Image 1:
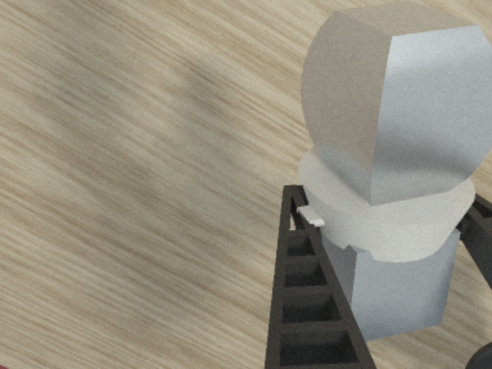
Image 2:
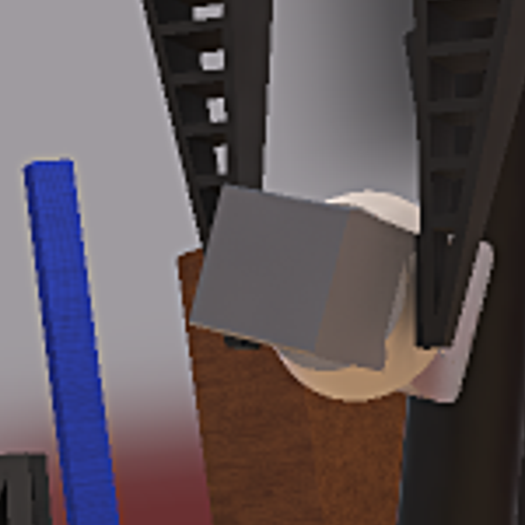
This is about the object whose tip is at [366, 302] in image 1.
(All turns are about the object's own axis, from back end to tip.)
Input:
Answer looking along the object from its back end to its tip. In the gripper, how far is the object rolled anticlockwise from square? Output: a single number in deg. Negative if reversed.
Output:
+13.6
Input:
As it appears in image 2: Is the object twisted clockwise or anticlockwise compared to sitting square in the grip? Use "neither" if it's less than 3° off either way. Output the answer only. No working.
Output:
clockwise
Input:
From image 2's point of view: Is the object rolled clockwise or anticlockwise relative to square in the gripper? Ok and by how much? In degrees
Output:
13.6° clockwise
